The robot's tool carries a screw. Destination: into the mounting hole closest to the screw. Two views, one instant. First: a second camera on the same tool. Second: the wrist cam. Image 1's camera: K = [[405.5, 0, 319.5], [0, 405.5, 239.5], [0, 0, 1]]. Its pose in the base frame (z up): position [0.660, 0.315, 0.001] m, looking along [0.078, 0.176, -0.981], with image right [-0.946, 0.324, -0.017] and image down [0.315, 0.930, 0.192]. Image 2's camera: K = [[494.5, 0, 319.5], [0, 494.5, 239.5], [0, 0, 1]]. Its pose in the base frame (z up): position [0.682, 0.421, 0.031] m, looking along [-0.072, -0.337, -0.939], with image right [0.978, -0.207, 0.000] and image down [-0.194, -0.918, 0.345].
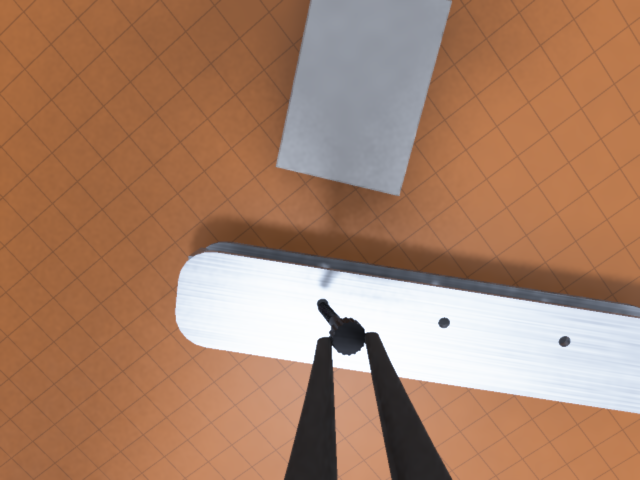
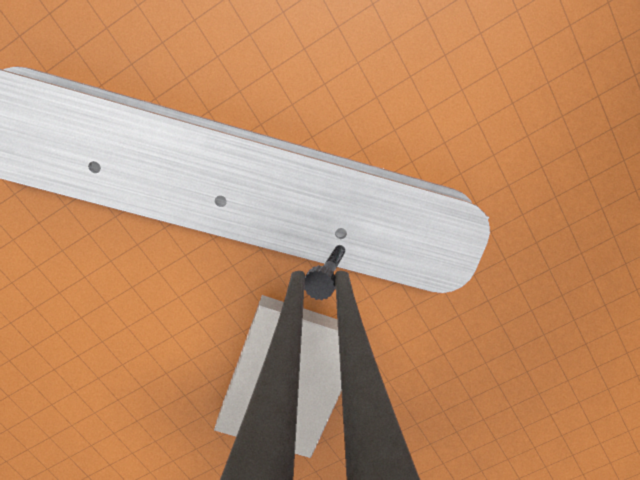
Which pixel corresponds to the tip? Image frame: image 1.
[323, 307]
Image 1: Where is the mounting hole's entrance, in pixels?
[322, 304]
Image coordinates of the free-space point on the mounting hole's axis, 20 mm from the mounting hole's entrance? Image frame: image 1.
[321, 326]
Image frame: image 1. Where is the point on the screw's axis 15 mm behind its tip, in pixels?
[335, 322]
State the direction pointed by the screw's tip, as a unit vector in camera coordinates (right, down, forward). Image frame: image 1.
[-0.24, -0.14, 0.96]
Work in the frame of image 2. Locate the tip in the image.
[340, 249]
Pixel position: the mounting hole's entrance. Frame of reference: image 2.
[340, 233]
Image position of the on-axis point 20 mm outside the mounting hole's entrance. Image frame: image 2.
[343, 254]
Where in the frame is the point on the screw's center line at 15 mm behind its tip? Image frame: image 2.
[329, 267]
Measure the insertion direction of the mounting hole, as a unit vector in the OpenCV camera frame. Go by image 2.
[0.00, -0.34, 0.94]
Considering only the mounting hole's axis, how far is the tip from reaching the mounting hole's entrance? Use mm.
9.9 mm
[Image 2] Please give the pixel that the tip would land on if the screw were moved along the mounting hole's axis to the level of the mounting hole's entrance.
[339, 239]
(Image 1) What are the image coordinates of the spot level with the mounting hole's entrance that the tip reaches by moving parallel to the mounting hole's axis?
[323, 297]
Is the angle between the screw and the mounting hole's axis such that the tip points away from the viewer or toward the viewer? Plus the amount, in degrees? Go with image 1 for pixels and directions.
3° away
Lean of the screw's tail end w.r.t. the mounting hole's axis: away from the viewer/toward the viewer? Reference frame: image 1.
Toward
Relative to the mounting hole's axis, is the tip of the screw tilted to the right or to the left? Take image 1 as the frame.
Left
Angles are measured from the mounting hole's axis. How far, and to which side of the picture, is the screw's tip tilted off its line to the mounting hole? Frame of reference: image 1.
15° to the left
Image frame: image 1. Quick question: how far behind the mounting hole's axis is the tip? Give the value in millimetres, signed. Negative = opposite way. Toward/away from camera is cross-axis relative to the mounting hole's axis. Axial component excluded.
-2.5
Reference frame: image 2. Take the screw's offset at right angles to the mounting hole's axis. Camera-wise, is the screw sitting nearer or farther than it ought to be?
farther
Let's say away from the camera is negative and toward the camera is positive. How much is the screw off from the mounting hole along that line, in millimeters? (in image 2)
-2.3 mm
